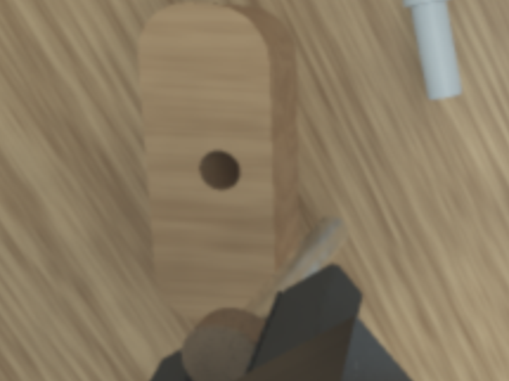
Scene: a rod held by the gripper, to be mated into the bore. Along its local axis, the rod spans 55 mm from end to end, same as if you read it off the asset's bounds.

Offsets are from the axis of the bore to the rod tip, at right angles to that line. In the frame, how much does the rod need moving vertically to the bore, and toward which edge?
12.6 mm, toward the top edge
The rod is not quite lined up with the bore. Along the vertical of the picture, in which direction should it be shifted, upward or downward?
Upward
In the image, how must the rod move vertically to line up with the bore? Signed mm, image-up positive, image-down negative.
+12.6 mm
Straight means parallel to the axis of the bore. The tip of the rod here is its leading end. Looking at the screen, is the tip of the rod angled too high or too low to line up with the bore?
Too high
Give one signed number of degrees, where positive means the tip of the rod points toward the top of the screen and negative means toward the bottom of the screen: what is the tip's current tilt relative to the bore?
9
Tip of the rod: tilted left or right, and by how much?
Right by 11°
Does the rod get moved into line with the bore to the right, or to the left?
left
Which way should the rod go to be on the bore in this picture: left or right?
left
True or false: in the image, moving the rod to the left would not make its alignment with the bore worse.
True
